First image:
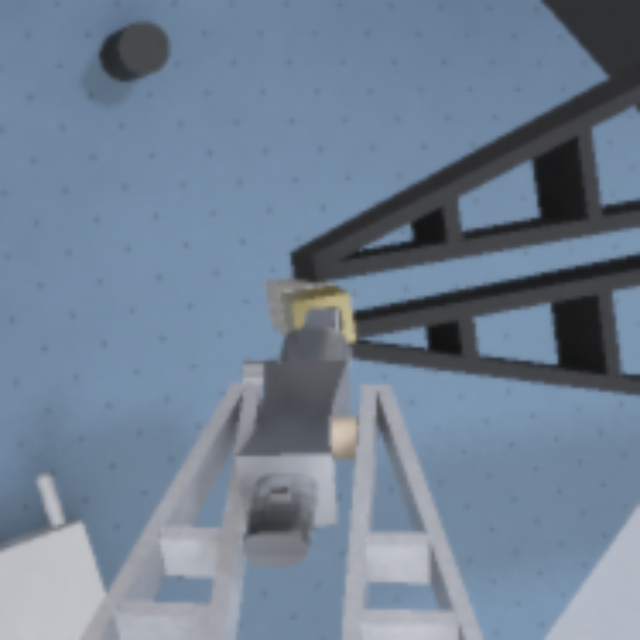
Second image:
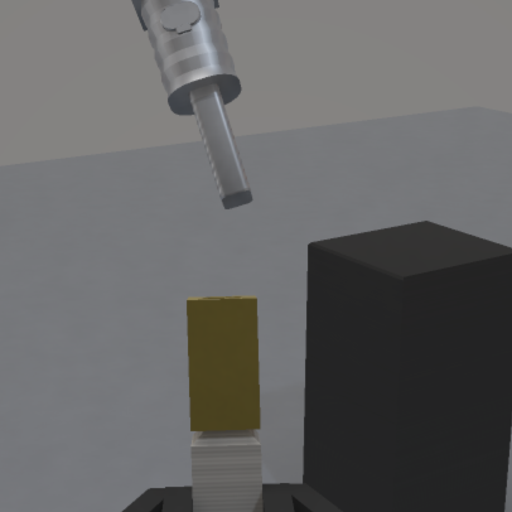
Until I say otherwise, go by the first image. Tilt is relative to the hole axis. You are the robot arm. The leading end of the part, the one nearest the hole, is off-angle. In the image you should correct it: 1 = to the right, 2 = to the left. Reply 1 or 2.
2
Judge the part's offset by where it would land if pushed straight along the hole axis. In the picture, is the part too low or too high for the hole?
It's too high in the picture.
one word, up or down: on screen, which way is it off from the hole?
up
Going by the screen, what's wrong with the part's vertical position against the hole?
It's high
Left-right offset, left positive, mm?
1.4 mm
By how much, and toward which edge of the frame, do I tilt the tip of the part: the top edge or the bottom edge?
16.8° toward the bottom edge
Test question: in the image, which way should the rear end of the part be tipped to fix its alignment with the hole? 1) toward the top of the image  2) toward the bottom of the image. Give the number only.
1
